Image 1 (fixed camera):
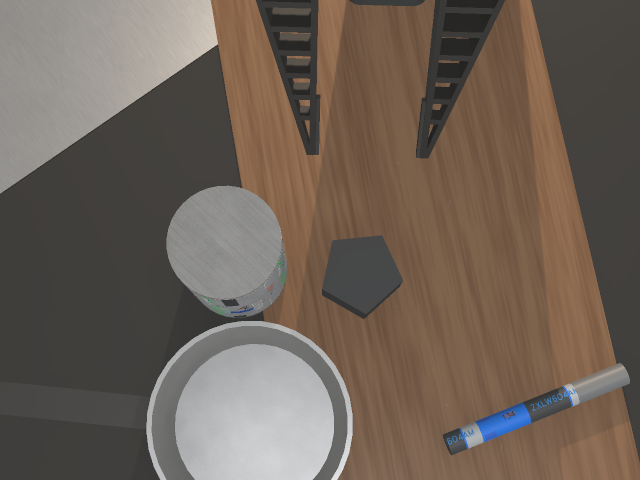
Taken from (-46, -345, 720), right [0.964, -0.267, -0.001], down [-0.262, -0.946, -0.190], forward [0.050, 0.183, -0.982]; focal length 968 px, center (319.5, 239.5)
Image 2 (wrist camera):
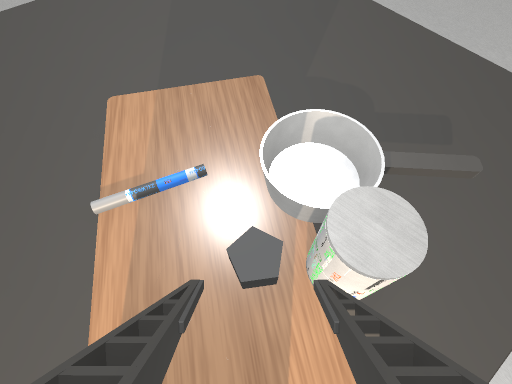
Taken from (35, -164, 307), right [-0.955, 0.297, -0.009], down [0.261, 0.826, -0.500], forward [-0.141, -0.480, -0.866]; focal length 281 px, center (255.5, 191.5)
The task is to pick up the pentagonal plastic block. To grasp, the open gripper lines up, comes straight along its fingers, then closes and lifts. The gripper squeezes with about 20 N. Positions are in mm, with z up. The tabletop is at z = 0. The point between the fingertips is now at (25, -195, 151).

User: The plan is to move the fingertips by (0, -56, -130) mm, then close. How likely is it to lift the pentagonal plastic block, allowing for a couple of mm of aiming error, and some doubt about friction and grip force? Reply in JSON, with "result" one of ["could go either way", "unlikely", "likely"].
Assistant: {"result": "unlikely"}
